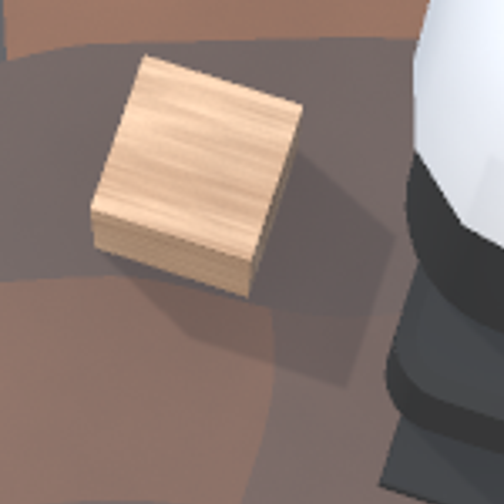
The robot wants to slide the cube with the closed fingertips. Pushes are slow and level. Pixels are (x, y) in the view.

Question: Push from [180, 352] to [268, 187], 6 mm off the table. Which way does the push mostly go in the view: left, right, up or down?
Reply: up

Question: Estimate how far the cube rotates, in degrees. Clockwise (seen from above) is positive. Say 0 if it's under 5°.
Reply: -33
